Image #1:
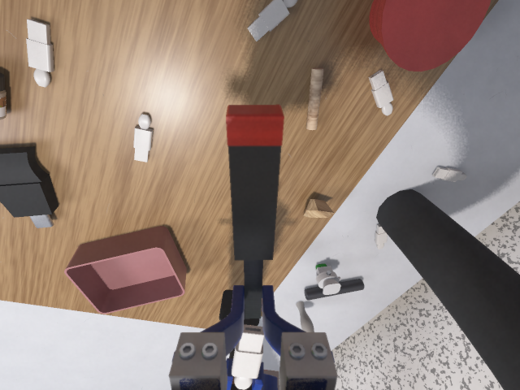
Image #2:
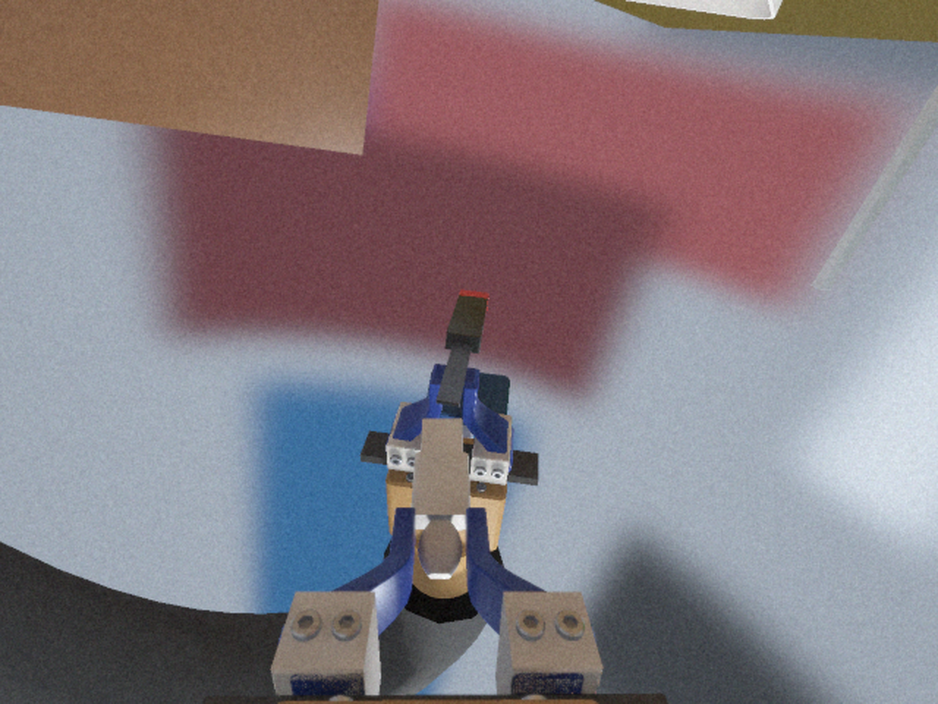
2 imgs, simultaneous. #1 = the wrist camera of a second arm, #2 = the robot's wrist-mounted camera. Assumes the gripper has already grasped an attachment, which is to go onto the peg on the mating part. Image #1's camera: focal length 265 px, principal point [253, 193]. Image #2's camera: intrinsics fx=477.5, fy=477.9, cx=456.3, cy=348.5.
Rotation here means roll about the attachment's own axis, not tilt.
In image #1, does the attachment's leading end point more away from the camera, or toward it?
toward
